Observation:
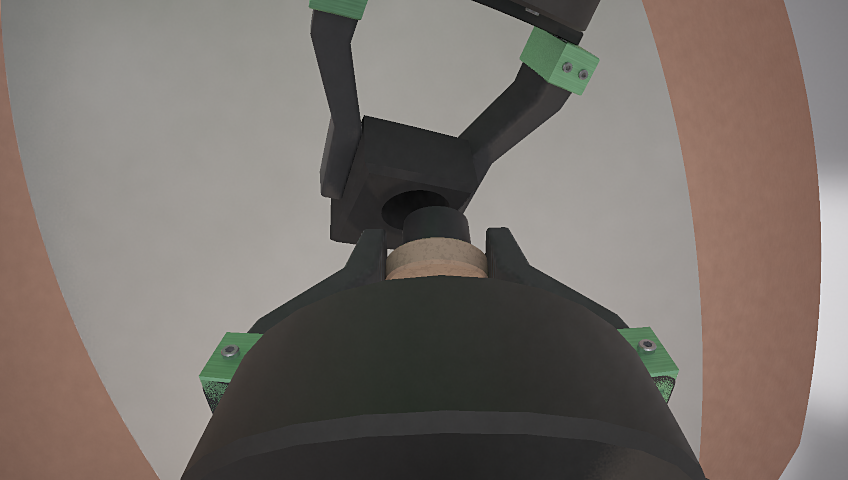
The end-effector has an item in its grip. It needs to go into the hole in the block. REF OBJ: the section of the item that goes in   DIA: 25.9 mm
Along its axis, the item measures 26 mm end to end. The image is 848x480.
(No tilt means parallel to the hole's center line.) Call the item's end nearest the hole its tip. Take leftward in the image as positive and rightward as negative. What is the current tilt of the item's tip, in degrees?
-5.6°
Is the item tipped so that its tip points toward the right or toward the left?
Its tip points toward the right.
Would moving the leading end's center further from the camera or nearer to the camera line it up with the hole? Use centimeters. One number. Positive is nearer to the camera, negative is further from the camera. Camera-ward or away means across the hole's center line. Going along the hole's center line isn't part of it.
+0.05
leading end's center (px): [435, 225]
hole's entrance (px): [415, 211]
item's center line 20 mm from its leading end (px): [436, 272]
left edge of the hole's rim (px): [381, 215]
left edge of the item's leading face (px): [403, 226]
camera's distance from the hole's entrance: 17.0 cm
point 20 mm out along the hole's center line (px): [420, 256]
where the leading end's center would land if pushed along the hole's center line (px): [433, 210]
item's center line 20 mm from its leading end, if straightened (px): [442, 271]
